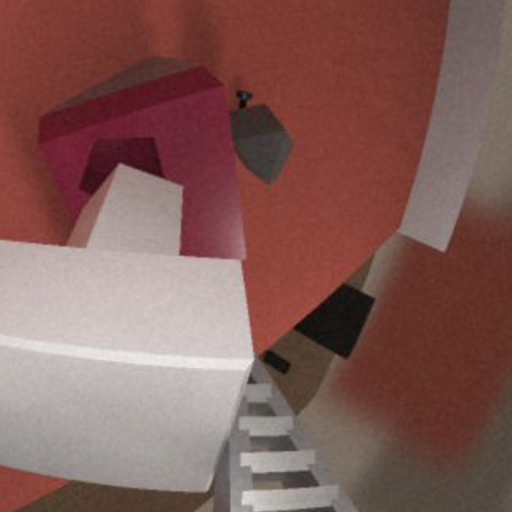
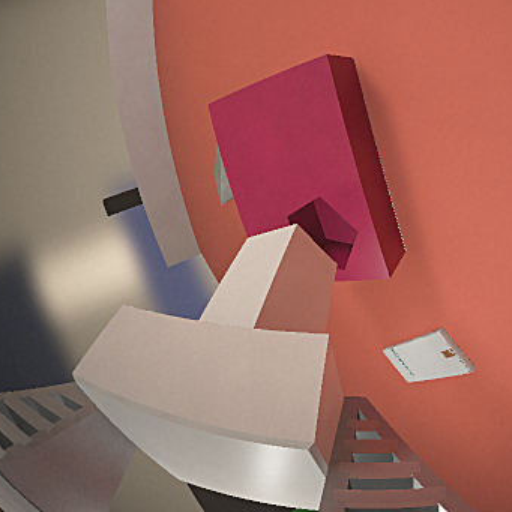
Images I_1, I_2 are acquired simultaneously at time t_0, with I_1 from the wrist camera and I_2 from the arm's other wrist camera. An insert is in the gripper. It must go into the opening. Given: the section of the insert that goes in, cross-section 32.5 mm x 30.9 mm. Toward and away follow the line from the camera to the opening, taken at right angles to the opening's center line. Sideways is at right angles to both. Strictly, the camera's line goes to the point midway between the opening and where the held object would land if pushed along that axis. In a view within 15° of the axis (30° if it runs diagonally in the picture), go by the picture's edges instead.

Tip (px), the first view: (136,212)
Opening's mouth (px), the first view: (123,173)
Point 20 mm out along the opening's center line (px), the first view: (134,205)
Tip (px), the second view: (289,263)
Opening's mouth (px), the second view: (321,235)
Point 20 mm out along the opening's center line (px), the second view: (295,258)
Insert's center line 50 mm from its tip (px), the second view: (248,379)
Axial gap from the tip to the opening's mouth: 2.4 cm
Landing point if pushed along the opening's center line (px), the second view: (321,236)
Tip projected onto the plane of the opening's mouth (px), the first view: (123,172)
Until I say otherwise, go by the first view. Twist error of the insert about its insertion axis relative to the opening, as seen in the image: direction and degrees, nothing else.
clockwise 15.6°
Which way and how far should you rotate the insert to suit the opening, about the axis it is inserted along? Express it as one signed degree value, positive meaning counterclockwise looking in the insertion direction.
+15.6°
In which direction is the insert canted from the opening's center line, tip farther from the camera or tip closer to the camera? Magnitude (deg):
Farther, 11.2°
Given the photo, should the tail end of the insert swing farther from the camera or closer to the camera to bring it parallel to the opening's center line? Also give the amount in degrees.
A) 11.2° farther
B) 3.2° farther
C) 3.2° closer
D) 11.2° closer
A
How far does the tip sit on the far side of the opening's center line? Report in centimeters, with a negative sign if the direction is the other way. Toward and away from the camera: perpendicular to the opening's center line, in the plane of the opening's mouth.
0.0
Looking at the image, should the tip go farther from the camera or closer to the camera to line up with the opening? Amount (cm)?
0.0 cm
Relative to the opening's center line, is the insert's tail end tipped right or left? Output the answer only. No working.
Left
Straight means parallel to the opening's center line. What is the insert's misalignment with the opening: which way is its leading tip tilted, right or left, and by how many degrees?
Right, 16.1 degrees
